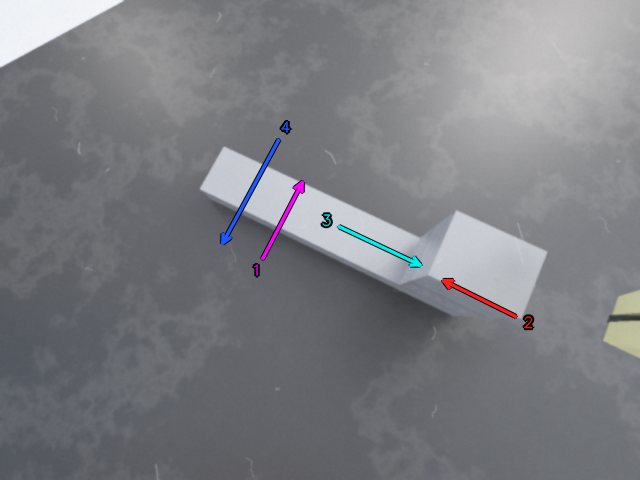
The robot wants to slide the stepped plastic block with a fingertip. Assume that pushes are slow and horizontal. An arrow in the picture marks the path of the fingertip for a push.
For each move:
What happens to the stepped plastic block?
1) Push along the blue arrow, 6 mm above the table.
It slides, and turns counterclockwise by about 30° (seen from above).
